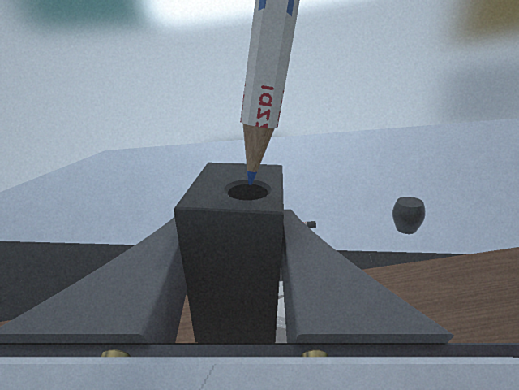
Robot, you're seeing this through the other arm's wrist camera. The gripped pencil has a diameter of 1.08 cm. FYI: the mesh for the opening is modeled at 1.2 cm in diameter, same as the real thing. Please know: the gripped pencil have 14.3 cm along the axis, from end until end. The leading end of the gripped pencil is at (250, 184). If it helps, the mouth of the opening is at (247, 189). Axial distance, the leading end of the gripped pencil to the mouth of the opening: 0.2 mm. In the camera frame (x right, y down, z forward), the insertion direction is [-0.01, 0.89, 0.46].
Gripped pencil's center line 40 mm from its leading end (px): (272, 36)
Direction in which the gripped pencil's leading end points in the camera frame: [-0.15, 0.93, 0.34]
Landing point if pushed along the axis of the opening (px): (250, 185)

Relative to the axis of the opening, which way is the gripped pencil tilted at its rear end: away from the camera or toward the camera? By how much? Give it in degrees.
Away, 7°

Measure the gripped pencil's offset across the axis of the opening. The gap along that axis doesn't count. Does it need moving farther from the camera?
No.

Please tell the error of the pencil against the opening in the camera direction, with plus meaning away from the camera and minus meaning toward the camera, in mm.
+2.7 mm

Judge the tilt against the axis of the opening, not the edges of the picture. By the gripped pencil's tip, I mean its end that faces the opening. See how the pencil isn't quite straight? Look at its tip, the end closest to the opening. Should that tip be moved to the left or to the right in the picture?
Right

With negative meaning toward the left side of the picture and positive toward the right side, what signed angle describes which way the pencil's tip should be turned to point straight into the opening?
+8°
